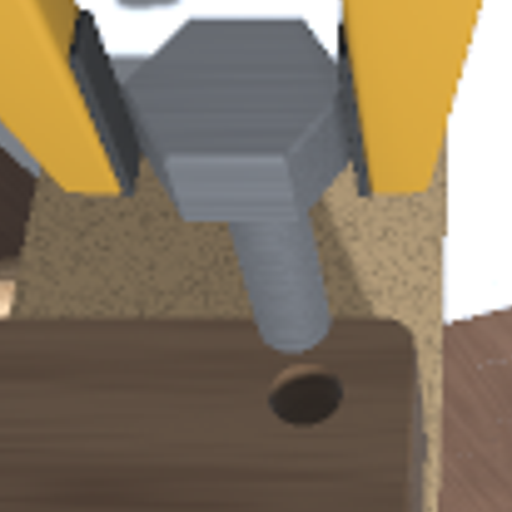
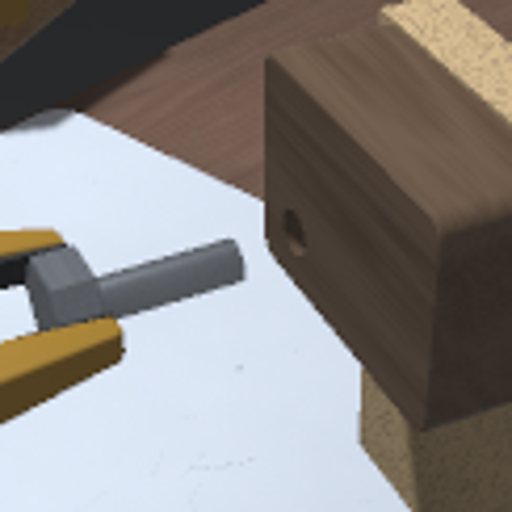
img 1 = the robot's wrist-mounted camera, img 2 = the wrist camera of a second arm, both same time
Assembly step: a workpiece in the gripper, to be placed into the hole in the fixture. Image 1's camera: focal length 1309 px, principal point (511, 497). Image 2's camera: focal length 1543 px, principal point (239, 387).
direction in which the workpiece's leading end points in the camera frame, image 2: [0.91, -0.30, 0.30]
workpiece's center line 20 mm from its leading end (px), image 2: (132, 291)
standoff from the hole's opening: 11 mm
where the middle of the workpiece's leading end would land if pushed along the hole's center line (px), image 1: (308, 376)
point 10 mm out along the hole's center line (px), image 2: (243, 246)
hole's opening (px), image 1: (305, 394)

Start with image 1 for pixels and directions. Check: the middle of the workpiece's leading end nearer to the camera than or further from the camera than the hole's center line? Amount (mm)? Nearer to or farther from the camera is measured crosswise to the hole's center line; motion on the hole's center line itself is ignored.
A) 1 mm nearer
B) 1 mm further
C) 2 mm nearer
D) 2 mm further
D

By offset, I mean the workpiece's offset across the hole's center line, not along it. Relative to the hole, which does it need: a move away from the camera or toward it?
toward
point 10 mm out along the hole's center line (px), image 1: (293, 348)
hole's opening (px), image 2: (294, 232)
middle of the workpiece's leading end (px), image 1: (294, 322)

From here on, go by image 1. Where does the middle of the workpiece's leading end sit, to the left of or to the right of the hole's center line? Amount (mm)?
1 mm right
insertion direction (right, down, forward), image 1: [0.00, 0.46, 0.89]
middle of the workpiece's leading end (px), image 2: (236, 259)
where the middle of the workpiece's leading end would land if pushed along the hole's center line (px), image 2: (293, 243)

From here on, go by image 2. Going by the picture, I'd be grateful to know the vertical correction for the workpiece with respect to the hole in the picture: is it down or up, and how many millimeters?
Up, 2 mm

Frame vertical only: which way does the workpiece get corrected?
Toward the top
